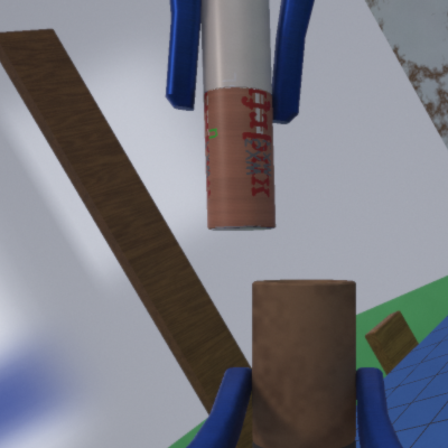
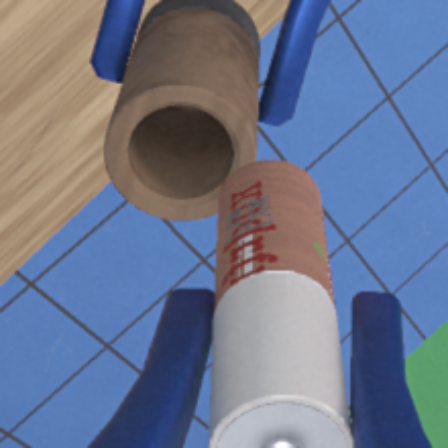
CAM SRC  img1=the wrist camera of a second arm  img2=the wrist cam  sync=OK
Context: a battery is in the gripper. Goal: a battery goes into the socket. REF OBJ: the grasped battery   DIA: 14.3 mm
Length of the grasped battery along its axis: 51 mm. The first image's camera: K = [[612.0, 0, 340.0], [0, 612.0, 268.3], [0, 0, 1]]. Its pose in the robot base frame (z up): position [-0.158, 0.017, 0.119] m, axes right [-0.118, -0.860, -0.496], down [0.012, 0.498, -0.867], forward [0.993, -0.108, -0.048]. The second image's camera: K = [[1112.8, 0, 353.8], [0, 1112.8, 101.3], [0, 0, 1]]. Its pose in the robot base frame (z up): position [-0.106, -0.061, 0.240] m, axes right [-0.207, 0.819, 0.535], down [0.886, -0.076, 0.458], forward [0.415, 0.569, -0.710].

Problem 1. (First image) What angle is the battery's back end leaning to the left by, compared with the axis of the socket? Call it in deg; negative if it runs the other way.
2
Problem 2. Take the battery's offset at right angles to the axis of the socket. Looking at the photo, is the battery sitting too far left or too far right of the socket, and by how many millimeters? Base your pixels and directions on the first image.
Too far left, 13 mm
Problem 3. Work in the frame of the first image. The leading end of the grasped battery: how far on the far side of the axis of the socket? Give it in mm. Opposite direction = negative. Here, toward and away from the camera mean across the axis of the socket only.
-1
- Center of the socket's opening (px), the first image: (304, 281)
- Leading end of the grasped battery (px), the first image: (242, 229)
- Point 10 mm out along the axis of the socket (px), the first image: (304, 234)
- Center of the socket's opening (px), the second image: (180, 156)
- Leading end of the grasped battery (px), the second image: (269, 203)
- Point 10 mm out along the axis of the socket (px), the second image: (174, 189)
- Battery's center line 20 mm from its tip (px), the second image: (273, 284)
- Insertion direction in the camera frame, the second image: [-0.06, -0.41, 0.91]
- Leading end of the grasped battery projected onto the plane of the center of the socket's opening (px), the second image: (270, 167)
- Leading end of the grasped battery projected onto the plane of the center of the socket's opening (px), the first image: (242, 281)
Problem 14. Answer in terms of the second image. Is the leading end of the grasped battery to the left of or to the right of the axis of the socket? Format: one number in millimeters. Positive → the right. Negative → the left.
13
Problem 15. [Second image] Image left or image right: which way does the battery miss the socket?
Image right
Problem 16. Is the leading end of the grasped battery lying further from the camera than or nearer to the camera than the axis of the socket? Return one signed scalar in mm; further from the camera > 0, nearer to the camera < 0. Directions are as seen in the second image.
1
